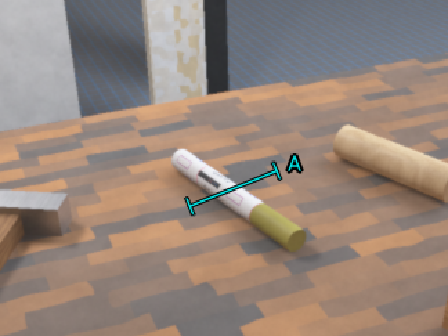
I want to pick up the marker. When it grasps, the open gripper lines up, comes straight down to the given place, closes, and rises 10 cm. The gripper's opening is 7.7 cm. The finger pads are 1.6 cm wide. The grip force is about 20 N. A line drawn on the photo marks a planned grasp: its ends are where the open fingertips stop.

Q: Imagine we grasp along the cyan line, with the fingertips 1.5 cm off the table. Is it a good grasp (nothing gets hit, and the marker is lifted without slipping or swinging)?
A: No
